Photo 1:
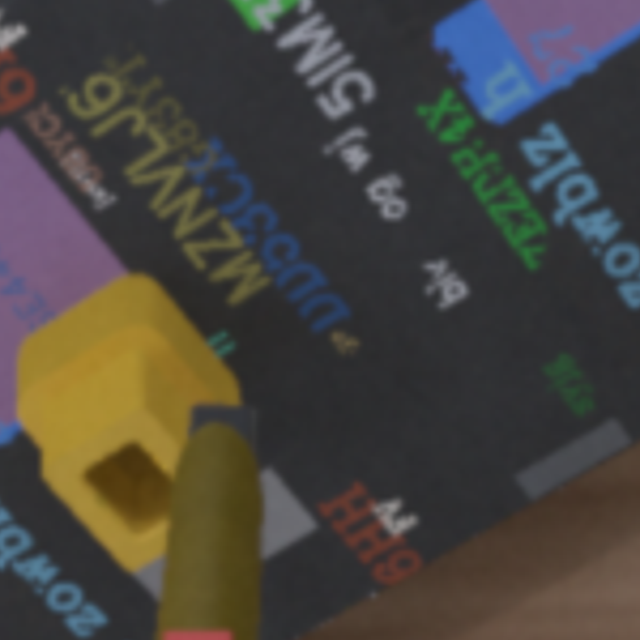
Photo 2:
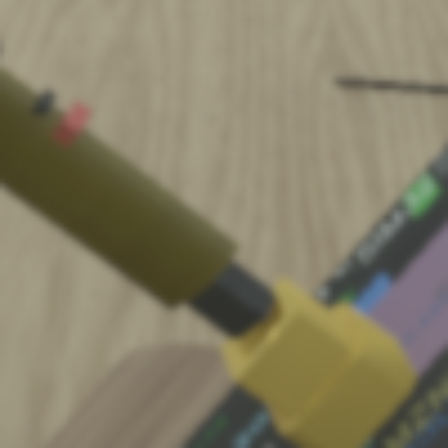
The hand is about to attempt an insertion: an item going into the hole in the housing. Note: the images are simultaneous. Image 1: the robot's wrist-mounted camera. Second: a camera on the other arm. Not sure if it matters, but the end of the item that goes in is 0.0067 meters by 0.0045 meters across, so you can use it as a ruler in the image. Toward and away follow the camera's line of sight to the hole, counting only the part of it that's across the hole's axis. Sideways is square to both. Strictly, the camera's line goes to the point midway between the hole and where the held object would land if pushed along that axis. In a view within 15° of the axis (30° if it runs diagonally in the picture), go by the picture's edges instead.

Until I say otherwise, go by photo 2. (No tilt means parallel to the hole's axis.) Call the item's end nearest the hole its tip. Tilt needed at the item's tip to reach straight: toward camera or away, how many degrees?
Away, 8°

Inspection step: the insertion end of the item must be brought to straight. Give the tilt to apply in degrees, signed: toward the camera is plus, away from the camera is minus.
-8°

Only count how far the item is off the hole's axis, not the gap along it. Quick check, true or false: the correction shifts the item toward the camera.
False

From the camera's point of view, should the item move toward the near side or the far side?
Toward the far side.

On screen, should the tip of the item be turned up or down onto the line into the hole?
up

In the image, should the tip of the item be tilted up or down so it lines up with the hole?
up
